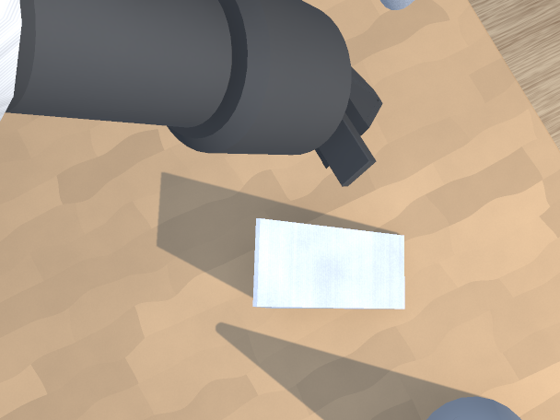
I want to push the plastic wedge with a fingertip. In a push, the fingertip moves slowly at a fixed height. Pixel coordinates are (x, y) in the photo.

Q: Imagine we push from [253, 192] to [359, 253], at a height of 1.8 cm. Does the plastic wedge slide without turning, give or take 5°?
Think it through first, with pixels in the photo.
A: In the photo, it goes mostly right.
The center of mass is at [317, 269].
The push's line passes above the center of mass.
Pushing right, above the center of mass, turns it clockwise.
Answer: No
